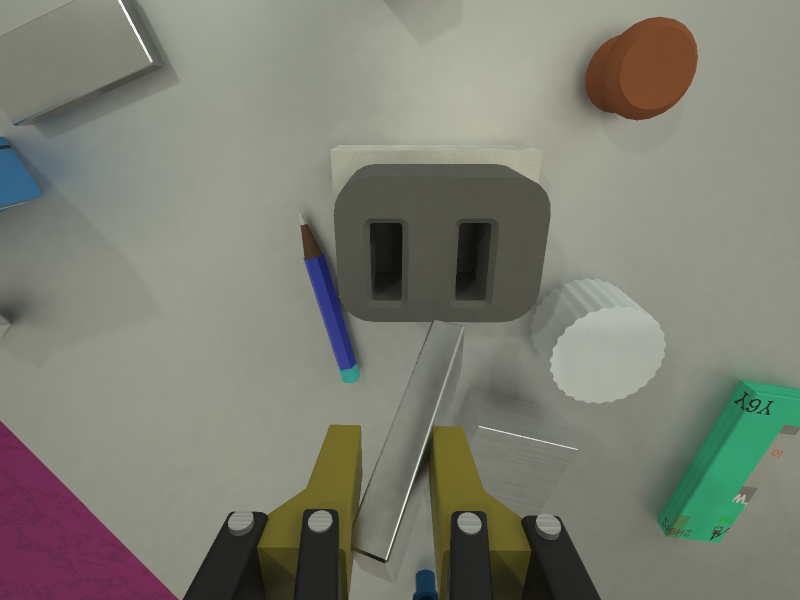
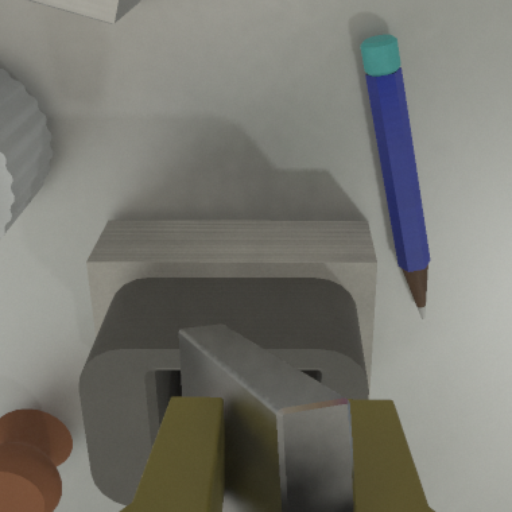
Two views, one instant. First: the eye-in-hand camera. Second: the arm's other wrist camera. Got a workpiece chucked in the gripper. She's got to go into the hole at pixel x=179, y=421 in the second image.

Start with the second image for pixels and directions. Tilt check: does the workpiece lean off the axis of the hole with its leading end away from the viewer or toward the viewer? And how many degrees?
Away, 29 degrees

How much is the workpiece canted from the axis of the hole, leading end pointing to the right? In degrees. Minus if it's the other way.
-15

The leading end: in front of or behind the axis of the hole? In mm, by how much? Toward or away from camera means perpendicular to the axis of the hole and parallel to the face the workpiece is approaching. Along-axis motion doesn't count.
In front, 23.4 mm

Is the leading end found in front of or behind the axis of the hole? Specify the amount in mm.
In front, 23.4 mm

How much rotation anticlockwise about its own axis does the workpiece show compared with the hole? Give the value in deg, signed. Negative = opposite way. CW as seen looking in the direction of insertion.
-1

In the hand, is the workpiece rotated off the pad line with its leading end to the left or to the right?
Left

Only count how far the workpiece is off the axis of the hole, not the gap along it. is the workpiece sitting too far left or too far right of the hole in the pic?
too far right

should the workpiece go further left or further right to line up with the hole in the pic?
further left
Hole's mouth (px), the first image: (473, 265)
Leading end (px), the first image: (447, 347)
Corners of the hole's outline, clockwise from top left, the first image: (460, 224), (493, 224), (486, 303), (455, 303)
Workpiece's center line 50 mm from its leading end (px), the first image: (392, 506)
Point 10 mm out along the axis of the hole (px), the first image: (478, 276)
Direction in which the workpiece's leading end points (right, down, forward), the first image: [0.34, -0.72, 0.61]
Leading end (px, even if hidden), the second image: (205, 390)
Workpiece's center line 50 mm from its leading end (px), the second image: (284, 473)
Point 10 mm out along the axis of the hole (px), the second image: (172, 452)
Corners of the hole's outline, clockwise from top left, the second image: (152, 375), (198, 375), (203, 464), (161, 464)
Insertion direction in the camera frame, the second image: [0.00, -0.40, 0.92]
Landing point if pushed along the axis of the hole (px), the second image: (212, 345)
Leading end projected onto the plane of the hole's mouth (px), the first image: (443, 324)

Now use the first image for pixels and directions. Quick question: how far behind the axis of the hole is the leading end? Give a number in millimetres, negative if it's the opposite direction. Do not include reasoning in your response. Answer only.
18.2

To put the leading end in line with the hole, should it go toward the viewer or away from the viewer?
Toward

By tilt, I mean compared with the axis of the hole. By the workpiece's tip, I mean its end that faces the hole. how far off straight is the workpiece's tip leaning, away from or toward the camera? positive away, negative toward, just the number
-18°

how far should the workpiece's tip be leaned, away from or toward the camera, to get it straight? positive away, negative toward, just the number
+18°
